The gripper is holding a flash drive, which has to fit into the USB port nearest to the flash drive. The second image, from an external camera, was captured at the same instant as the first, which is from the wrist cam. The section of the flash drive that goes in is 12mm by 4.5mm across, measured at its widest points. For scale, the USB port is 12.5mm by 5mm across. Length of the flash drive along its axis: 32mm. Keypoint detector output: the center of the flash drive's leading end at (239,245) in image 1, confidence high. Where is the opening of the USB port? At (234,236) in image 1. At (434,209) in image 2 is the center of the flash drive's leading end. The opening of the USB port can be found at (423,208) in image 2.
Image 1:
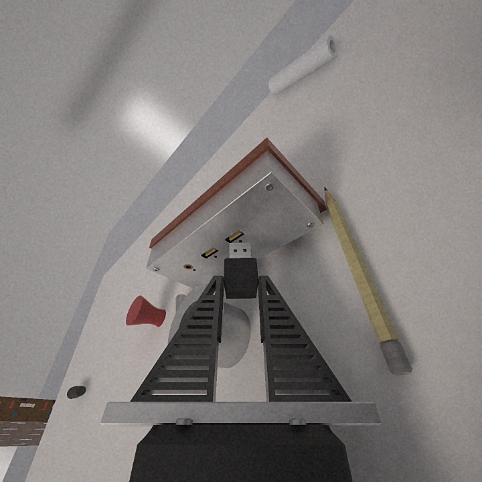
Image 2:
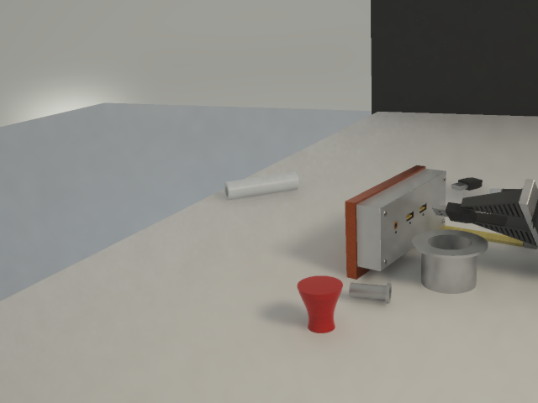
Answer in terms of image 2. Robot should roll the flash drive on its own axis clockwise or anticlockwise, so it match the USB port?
anticlockwise
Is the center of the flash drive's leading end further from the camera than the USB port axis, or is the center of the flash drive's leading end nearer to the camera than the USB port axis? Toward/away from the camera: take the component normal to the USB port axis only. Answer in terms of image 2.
Further
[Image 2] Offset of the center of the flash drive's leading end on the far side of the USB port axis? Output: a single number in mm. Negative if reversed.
4.0
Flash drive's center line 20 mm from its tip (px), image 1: (240,274)
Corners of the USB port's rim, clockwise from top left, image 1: (224,239), (238,230), (244,234), (230,243)
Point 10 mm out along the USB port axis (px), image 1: (234,250)
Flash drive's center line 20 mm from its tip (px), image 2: (459,213)
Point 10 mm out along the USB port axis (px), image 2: (434,210)
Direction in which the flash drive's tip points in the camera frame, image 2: [-0.80, -0.13, 0.58]
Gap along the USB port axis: 8.0 mm
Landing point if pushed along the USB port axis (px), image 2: (425,207)
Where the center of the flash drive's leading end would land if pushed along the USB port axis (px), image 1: (239,234)
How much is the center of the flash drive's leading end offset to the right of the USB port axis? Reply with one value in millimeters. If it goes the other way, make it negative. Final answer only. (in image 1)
3.3
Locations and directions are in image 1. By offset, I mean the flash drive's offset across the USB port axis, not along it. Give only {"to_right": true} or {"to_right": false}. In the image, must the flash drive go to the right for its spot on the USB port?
{"to_right": false}
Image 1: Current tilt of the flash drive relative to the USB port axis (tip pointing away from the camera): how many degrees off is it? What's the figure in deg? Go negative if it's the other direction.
1
